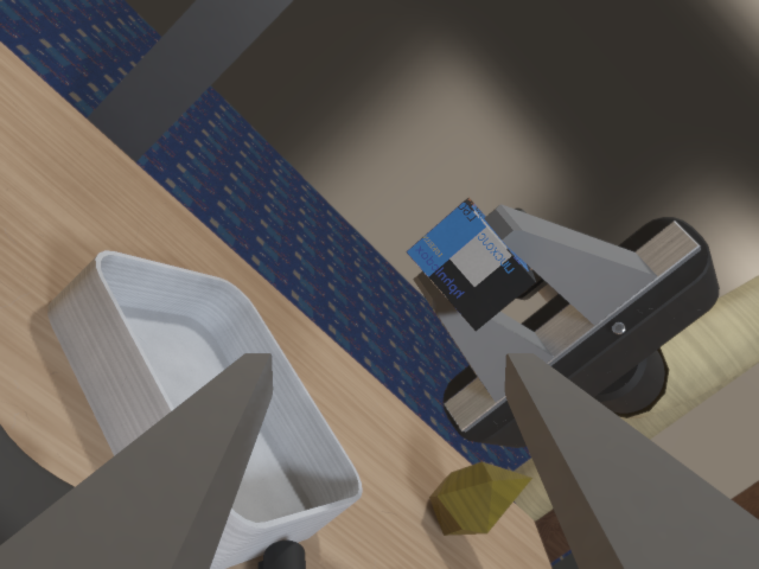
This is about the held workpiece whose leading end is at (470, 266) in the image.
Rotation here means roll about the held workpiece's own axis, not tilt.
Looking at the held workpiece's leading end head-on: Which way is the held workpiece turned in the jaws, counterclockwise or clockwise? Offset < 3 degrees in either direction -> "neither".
neither

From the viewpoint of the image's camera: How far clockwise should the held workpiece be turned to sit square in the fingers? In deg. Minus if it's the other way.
0
